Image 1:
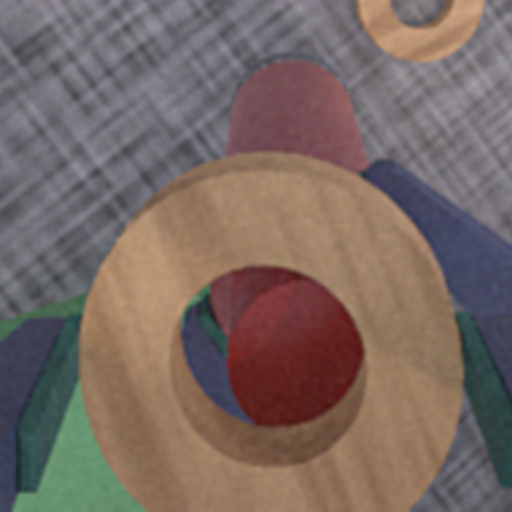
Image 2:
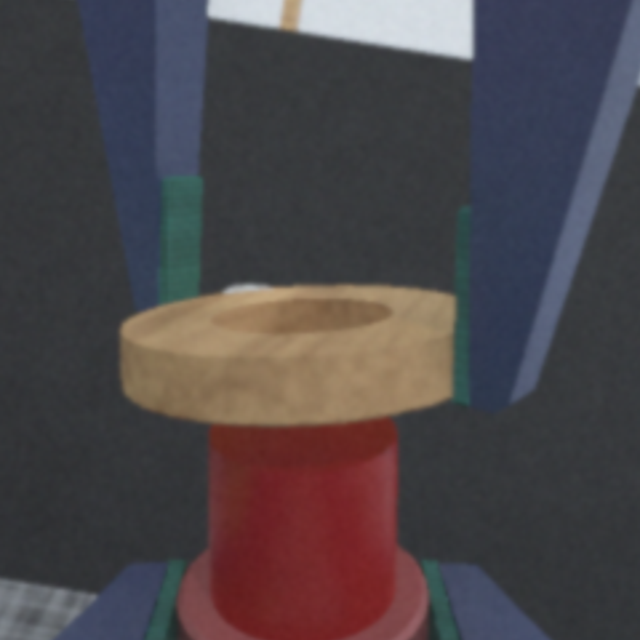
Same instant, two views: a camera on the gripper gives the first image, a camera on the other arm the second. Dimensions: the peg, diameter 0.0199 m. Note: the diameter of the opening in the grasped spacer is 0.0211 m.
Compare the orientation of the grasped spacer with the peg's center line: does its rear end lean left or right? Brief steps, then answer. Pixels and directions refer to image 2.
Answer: Leading end at [304, 368]
10 mm back along its center line: [301, 281]
If it were straight, that would be at [304, 282]
The difference has a component of 3.2 px left
At about 8.66 px/mm, that's 3.2 / 8.66 = 0.4 mm
Its rear end leans asin(0.4 / 10) = 2° that way, so its leading end points right
So: left
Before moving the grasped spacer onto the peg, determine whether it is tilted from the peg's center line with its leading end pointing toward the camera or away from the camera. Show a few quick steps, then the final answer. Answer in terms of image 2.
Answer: Leading end at [304, 368]
10 mm back along its center line: [301, 281]
If it were straight, that would be at [304, 282]
The difference has a component of 2.0 px away from the camera
At about 2.13 px/mm, that's 2.0 / 2.13 = 0.9 mm
Its rear end leans asin(0.9 / 10) = 5° that way, so its leading end points toward the camera
So: toward
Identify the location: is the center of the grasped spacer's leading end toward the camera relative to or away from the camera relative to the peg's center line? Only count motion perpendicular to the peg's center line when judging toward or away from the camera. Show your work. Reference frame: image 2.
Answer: Image 2: leading end at [304, 368], peg at [303, 428]
Image 1: leading end at [272, 332], peg at [310, 362]
Let g be the gap along the axis, d the offset away from image 2's camera, and s the offset to the right in image 2
s ≈ 0.2 mm
In image 2 it looks 6.5 mm out along the axis: 0.92 g + 0.4 d = 6.5
In image 1 it looks -3.1 mm out along the axis: 0.56 g - 0.69 d - 0.47 s = -3.1
Solving: g = 3.8 mm, d = 7.5 mm
So: away
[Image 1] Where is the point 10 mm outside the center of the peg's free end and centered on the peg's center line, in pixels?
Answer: [315, 424]
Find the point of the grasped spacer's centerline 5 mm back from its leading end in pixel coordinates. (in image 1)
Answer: [268, 359]
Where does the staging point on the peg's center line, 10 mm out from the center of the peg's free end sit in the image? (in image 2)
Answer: [303, 335]
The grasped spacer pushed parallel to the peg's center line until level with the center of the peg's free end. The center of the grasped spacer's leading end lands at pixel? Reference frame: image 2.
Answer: [304, 401]
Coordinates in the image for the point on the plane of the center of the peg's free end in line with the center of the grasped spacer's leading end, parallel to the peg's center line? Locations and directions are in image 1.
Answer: [272, 312]
